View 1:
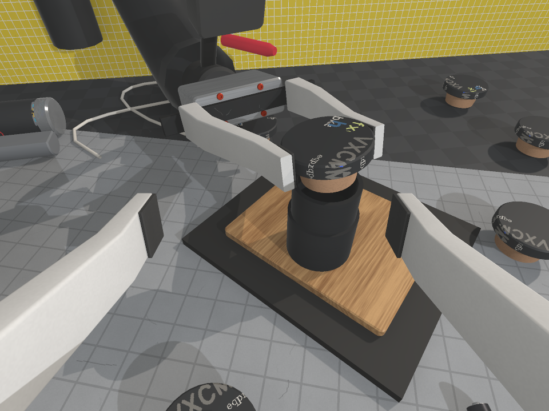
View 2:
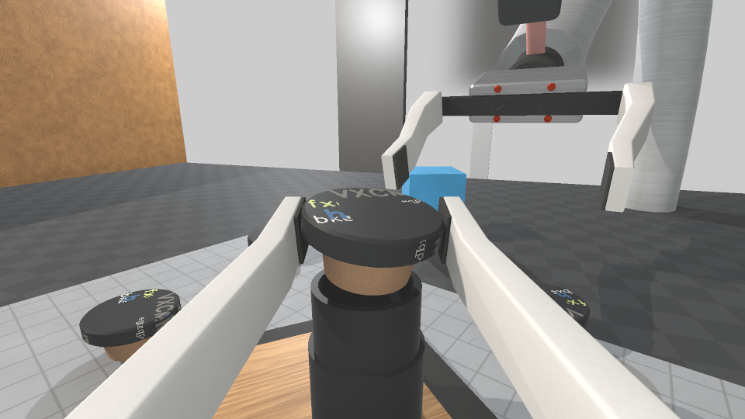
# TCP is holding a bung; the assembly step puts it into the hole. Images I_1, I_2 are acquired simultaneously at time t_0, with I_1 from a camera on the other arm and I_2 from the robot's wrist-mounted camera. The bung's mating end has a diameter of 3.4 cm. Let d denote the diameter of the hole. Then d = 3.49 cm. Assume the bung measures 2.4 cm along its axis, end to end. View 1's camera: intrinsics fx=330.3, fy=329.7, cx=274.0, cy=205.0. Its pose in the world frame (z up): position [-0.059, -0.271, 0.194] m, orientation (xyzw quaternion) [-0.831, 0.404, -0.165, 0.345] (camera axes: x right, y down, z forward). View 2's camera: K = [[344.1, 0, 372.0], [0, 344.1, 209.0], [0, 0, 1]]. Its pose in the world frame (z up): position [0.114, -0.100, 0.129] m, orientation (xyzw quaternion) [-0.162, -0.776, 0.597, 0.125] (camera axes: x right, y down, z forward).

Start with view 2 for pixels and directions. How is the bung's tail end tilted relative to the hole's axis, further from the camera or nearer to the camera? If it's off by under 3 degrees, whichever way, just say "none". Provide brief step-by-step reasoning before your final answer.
If it were straight, the bung would be seen about 65° from end-on
It's seen about 59° from end-on
Its tail end leans 65 - 59 = 6° nearer to the camera, so its bottom points further from the camera
=> nearer
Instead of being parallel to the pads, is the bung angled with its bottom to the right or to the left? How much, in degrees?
6 degrees left
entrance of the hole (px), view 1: (327, 180)
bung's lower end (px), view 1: (328, 174)
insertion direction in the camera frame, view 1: [0.00, 0.71, 0.71]
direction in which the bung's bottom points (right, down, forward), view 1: [0.15, 0.73, 0.67]
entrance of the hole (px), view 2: (366, 281)
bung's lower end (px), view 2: (366, 270)
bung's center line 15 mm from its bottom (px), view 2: (371, 232)
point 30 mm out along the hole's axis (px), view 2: (366, 201)
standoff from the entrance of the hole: 4.5 mm
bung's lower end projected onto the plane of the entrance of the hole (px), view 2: (367, 281)
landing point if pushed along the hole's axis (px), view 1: (327, 181)
